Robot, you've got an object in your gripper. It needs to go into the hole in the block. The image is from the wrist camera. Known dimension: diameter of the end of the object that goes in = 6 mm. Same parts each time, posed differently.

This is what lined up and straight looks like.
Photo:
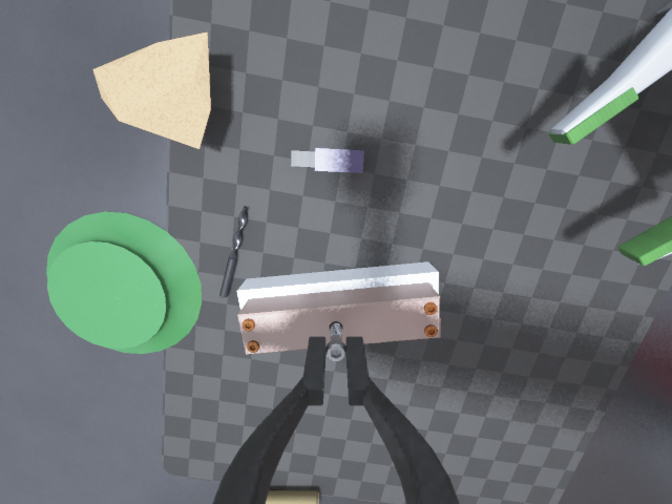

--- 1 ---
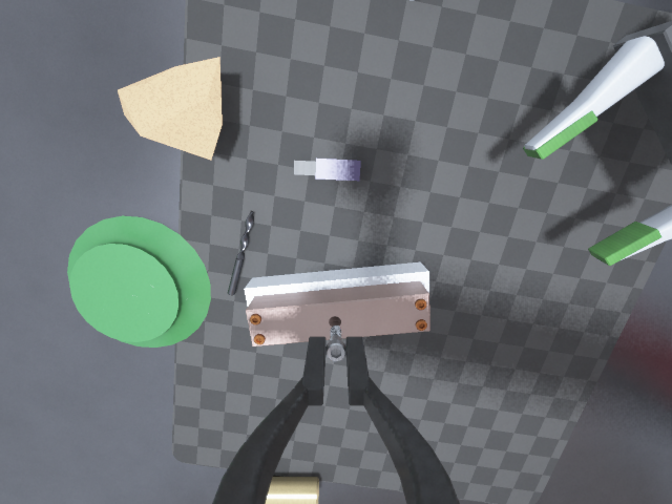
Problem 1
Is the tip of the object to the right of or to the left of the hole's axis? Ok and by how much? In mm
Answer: Right, 0.5 mm

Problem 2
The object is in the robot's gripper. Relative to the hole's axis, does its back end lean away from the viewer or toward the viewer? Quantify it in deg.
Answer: Toward, 4°
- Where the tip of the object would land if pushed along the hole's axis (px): (335, 316)
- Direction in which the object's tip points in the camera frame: [0.00, -0.20, 0.98]

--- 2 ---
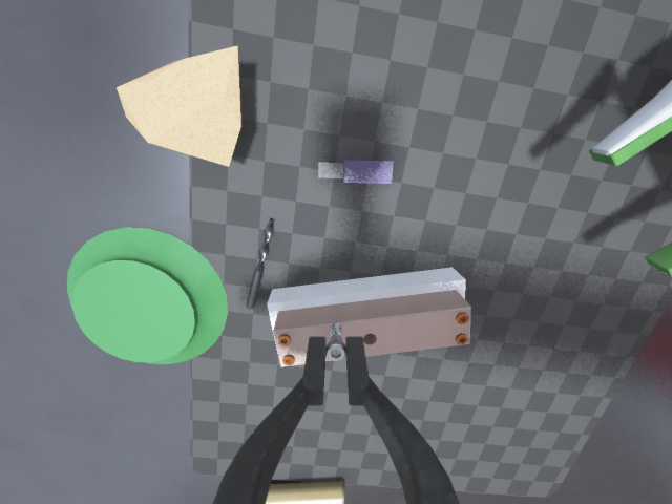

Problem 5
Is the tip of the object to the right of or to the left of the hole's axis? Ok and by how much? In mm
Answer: Left, 17.1 mm

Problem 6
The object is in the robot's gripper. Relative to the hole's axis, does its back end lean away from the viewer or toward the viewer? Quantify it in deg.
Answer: Toward, 4°
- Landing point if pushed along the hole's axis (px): (335, 327)
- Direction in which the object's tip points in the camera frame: [0.00, -0.27, 0.96]

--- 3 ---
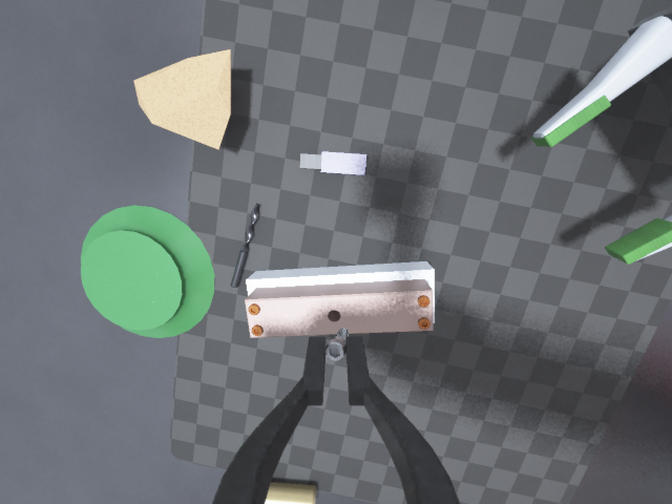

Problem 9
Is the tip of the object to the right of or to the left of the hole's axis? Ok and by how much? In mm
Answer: Right, 6.2 mm

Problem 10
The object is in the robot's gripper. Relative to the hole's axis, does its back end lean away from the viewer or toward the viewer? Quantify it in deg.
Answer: Toward, 5°
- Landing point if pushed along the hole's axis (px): (344, 322)
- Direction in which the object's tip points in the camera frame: [0.20, -0.12, 0.97]

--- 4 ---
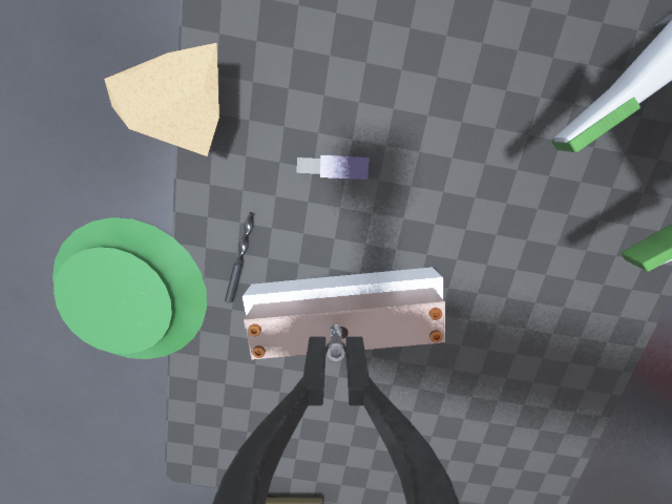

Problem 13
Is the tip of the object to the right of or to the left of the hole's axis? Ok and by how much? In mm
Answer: Left, 2.9 mm

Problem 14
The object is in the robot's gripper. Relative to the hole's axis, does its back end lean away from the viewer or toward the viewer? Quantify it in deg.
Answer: Toward, 1°
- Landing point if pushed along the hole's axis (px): (335, 328)
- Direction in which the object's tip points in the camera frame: [0.00, -0.23, 0.97]

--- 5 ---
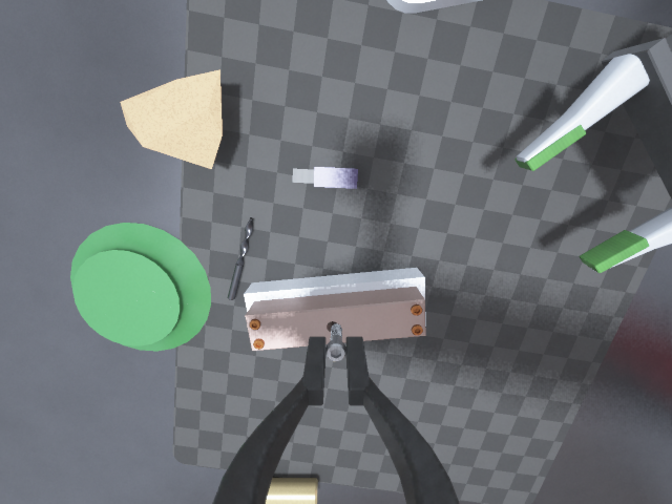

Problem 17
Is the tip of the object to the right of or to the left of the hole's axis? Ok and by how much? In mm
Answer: Right, 2.3 mm

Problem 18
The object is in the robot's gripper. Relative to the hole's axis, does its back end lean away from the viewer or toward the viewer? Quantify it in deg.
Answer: Toward, 1°
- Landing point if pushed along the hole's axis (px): (336, 312)
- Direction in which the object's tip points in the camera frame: [0.02, -0.25, 0.97]

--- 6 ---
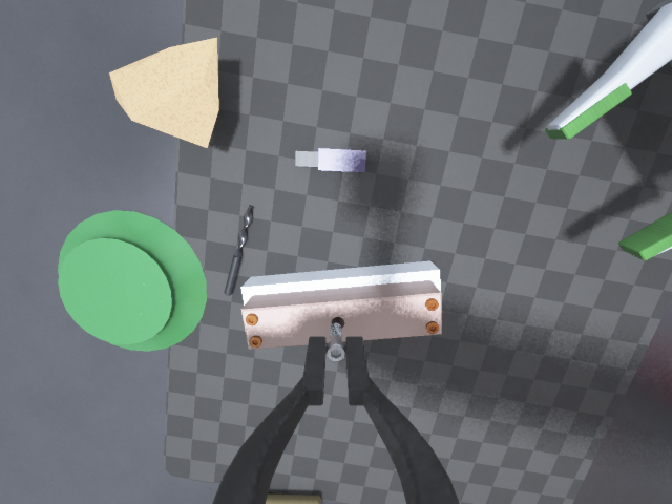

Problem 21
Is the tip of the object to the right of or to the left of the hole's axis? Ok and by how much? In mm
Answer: Left, 0.9 mm

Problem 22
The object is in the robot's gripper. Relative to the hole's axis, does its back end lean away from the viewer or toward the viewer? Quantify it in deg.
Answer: Away, 2°
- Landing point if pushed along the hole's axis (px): (336, 325)
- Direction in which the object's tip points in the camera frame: [0.00, -0.27, 0.96]

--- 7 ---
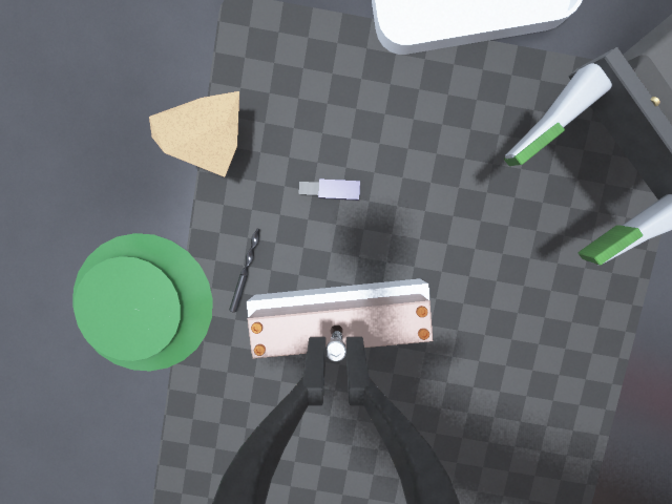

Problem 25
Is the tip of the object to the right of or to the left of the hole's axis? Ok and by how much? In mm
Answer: Right, 0.3 mm

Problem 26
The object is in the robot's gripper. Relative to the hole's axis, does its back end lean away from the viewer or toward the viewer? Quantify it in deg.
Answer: Toward, 3°
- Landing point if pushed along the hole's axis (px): (337, 327)
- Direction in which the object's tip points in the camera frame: [0.03, -0.02, 1.00]
